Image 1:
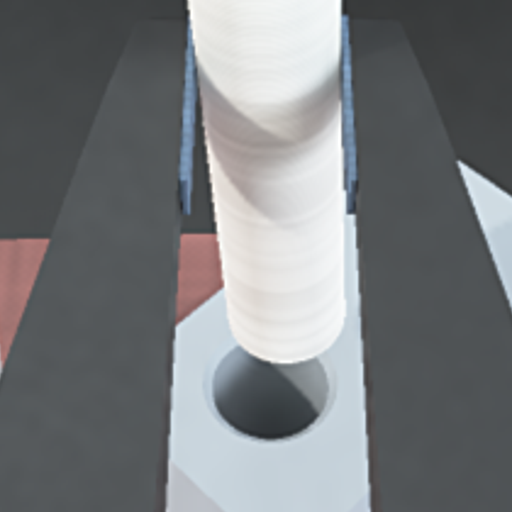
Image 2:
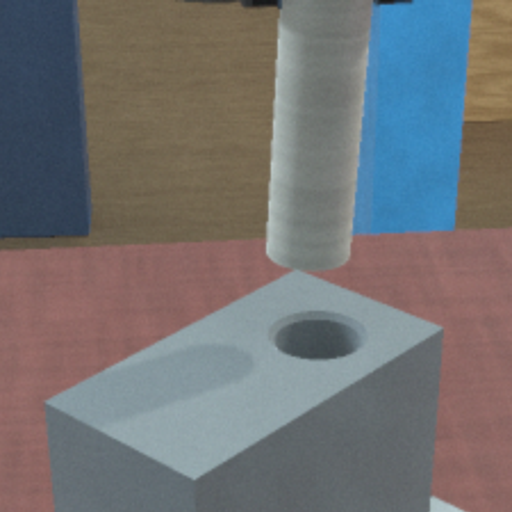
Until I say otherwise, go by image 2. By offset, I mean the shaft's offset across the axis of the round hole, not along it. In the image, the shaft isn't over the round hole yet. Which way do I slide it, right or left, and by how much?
Right, 2 mm
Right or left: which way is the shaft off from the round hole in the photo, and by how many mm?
Left, 2 mm
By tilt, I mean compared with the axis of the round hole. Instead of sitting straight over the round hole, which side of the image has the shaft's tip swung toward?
Left
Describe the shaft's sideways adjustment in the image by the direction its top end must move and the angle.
Left, 3°
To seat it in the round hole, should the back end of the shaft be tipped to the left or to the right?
left
